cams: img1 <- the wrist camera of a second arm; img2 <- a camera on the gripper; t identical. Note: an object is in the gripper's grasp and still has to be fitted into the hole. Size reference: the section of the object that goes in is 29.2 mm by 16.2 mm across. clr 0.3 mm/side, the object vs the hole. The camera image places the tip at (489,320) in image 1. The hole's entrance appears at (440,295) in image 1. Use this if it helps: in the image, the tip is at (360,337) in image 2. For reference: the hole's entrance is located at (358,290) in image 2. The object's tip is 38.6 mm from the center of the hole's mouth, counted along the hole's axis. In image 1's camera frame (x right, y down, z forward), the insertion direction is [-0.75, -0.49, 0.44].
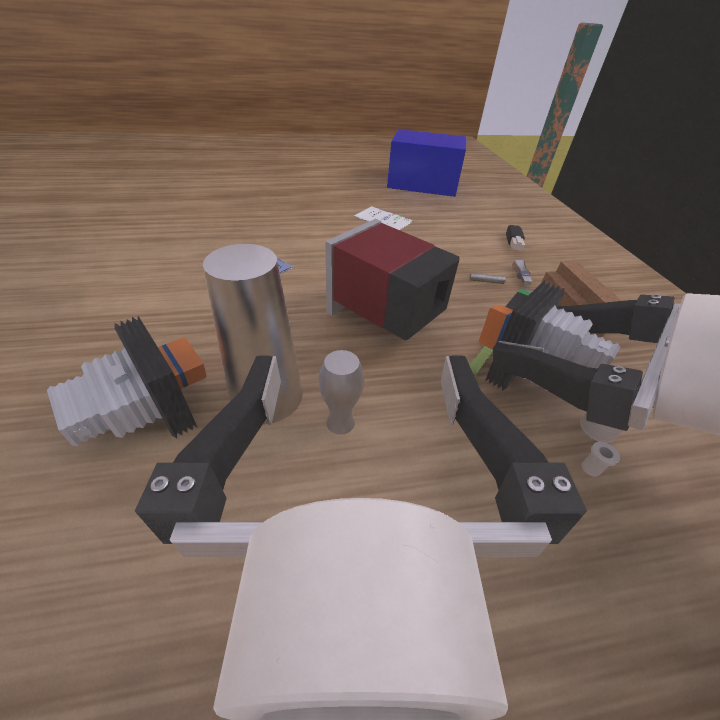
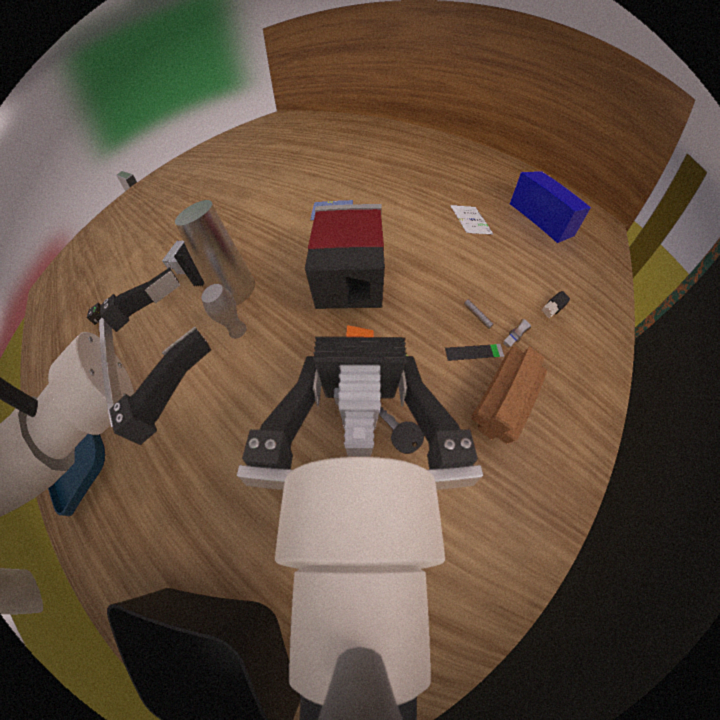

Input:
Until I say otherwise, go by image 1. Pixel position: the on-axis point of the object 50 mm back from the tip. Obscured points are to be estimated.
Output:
(563,354)
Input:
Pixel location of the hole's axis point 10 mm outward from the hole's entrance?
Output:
(452,301)
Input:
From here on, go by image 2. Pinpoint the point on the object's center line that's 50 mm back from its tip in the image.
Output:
(359,412)
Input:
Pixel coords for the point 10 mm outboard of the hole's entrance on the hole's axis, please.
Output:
(358,301)
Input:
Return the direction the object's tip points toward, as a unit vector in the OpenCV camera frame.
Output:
[0.01, -0.88, 0.47]
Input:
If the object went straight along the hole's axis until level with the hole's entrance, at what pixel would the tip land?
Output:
(360,292)
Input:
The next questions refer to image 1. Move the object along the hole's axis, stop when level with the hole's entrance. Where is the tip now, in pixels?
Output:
(441,296)
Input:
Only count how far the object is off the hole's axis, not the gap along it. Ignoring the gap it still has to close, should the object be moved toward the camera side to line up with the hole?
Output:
Yes
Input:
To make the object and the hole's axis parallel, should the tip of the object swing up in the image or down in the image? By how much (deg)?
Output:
Up, 1 degree
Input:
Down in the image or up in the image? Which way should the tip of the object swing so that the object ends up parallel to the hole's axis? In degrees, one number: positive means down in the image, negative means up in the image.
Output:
-1
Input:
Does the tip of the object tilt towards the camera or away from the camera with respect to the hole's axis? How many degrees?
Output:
Away, 1 degree
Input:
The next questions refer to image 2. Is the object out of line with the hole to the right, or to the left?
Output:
right
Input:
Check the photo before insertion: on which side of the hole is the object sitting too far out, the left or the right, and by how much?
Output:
The right, 1.5 mm
